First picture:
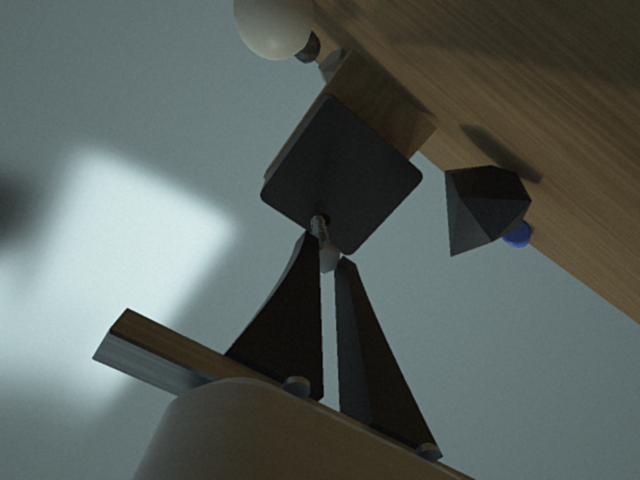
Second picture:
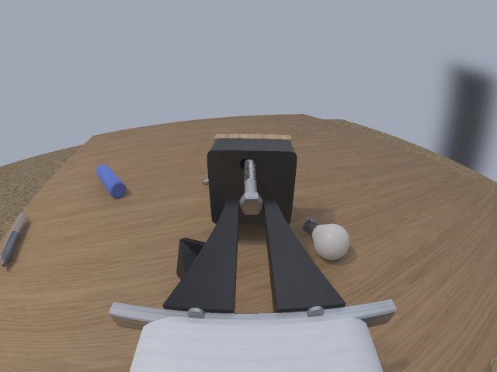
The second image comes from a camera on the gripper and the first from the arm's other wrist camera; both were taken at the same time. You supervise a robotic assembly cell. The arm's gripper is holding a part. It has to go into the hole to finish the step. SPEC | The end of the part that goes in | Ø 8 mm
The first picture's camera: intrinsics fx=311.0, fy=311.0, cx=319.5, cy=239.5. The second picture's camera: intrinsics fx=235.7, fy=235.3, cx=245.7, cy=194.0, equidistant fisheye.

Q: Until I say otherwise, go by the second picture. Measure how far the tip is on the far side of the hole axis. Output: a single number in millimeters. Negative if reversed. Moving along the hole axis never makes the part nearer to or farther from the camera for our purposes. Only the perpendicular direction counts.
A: -1.6
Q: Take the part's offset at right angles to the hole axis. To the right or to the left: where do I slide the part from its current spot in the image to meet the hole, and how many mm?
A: To the left, 2.8 mm
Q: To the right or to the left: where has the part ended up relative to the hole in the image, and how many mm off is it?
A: To the right, 2.8 mm
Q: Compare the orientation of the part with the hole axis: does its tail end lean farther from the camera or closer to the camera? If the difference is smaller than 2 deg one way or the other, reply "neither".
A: Farther
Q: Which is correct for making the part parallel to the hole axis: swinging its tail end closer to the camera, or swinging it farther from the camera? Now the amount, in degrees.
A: Closer, 6 deg
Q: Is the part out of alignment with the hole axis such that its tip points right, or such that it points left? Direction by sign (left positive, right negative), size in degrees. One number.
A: 3
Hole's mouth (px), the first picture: [322, 220]
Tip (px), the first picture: [317, 221]
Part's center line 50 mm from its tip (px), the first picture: [324, 258]
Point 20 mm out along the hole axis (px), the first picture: [324, 236]
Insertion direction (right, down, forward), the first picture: [-0.03, -0.49, 0.87]
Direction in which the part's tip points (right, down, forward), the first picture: [-0.07, -0.38, 0.92]
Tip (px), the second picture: [249, 163]
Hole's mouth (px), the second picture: [245, 164]
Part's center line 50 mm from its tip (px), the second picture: [251, 203]
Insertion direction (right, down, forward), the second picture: [0.04, -0.46, 0.88]
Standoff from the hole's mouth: 2.4 mm
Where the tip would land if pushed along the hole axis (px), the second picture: [249, 162]
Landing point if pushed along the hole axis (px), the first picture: [317, 219]
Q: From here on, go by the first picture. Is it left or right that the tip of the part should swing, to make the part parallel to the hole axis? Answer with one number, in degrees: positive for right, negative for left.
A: 2
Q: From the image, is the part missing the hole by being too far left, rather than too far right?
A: Yes
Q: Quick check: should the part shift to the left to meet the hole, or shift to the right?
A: It should shift to the right.
